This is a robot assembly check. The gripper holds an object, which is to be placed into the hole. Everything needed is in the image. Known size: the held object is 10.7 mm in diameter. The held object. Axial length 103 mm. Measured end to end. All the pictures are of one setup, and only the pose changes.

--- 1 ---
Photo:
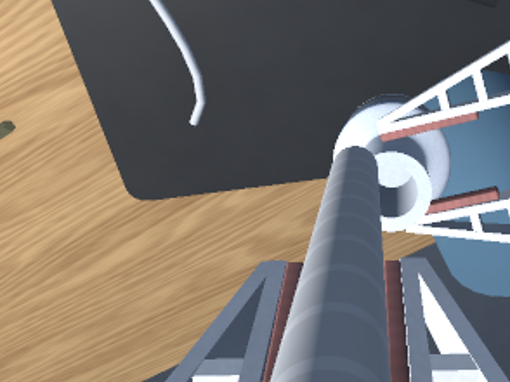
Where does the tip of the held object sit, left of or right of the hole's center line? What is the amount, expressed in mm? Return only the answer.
8.5 mm left
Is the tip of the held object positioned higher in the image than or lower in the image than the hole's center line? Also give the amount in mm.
5.6 mm higher
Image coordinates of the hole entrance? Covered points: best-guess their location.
(391,191)

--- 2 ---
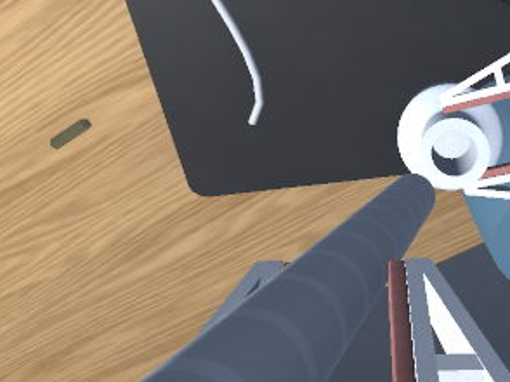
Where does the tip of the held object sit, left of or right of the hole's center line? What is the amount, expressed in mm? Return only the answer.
10.4 mm left
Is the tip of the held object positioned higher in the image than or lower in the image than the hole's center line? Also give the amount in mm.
6.8 mm lower
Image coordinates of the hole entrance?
(454,153)

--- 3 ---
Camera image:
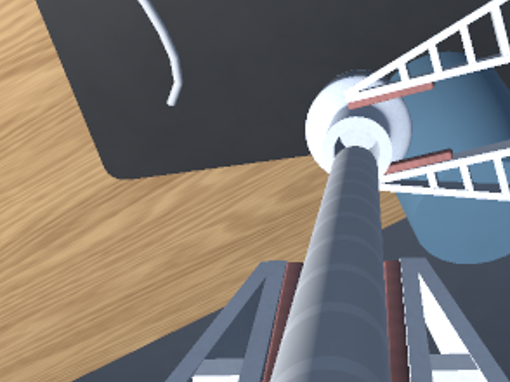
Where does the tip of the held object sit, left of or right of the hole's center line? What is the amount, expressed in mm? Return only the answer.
0.0 mm
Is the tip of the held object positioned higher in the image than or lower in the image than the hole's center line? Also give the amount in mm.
0.0 mm
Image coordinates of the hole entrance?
(356,151)
